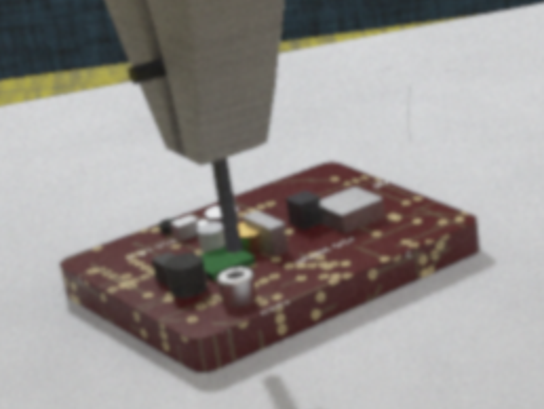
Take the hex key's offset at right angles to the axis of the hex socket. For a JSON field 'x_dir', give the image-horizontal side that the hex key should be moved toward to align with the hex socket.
left
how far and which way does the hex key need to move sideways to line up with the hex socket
0.7 mm left
